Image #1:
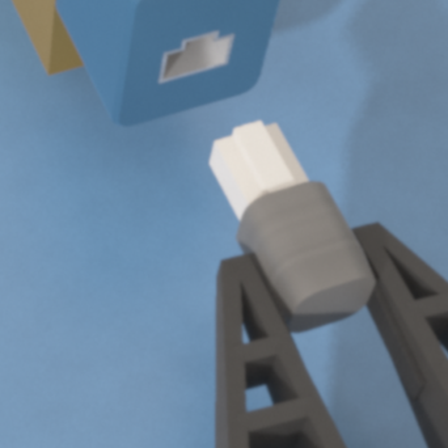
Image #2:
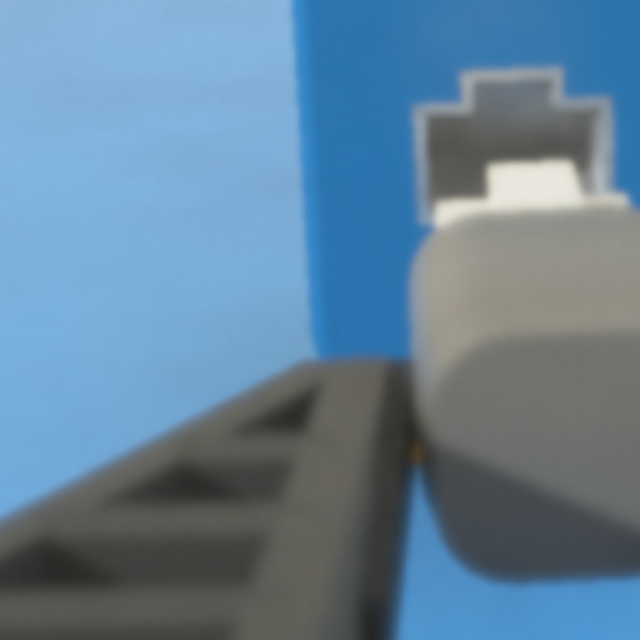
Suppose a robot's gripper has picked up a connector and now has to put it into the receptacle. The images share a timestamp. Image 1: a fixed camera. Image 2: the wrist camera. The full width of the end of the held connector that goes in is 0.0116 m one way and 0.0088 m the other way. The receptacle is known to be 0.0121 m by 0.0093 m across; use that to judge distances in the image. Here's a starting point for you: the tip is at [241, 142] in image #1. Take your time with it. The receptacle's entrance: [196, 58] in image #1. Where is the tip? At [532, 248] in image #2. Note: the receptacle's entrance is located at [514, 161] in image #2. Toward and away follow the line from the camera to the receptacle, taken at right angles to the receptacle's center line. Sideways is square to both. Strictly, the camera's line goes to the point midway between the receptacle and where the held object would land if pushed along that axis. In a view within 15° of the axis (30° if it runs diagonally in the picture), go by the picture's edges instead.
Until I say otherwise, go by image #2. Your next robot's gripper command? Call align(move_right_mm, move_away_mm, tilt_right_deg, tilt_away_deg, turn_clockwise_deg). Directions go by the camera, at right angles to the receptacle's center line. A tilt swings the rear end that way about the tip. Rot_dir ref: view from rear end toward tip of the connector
align(0.0, 0.0, 0, 0, 0)
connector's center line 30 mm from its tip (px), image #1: [318, 282]
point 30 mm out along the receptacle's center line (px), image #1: [267, 189]
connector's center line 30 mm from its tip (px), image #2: [569, 425]
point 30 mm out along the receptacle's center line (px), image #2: [542, 302]
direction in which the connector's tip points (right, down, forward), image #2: [-0.05, -0.36, 0.93]
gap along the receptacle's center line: 19.5 mm
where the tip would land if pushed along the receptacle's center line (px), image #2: [515, 161]
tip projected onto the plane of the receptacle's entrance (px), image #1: [196, 58]
